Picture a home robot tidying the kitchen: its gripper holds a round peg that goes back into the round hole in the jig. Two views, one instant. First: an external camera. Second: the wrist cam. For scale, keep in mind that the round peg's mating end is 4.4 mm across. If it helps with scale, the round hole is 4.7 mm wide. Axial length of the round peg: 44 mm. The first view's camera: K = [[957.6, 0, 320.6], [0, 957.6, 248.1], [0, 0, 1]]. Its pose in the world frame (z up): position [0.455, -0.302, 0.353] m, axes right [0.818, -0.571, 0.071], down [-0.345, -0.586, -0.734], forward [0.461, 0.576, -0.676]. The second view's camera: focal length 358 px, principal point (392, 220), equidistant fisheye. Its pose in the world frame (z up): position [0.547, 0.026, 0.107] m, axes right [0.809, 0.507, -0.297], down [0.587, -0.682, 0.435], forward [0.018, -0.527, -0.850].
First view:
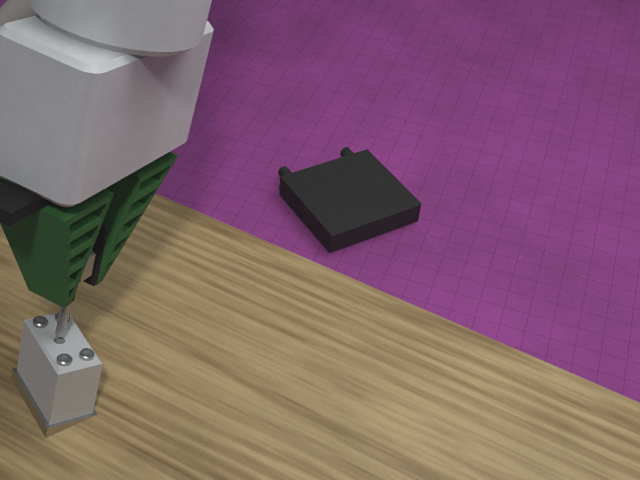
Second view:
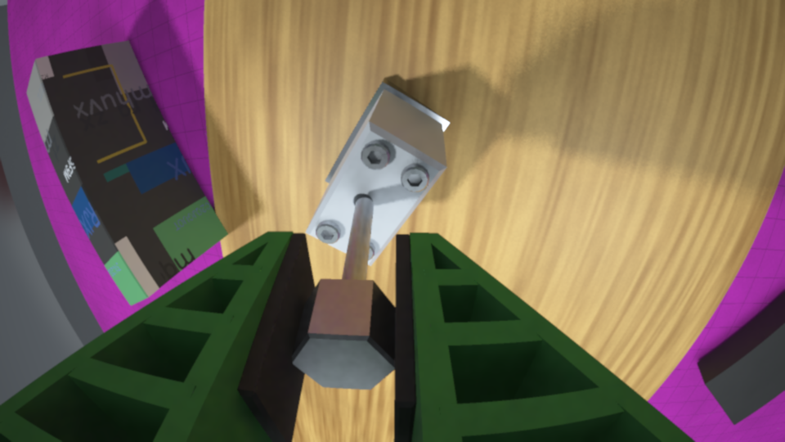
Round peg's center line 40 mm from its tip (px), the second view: (345, 345)
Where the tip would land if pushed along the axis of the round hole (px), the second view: (366, 199)
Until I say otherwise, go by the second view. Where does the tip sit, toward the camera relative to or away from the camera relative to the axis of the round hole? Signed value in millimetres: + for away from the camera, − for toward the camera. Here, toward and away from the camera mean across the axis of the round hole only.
-1
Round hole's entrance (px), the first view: (59, 340)
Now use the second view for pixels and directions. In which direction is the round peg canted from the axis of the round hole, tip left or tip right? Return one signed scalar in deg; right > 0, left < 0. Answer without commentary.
-4
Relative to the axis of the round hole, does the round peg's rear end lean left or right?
Right
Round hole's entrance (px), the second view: (362, 202)
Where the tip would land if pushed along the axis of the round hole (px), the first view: (59, 338)
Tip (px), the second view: (364, 205)
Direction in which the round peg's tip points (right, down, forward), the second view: [0.01, -0.55, 0.83]
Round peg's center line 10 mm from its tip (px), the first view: (63, 315)
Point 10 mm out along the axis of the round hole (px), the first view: (62, 323)
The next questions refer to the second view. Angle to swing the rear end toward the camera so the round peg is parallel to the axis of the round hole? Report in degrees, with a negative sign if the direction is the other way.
-2
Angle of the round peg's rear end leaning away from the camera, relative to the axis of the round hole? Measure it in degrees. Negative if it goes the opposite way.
-2
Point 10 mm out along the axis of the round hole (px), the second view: (355, 225)
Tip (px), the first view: (60, 334)
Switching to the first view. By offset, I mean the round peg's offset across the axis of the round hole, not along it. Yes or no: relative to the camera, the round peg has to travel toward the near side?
Yes
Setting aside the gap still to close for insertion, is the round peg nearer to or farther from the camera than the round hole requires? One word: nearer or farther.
farther
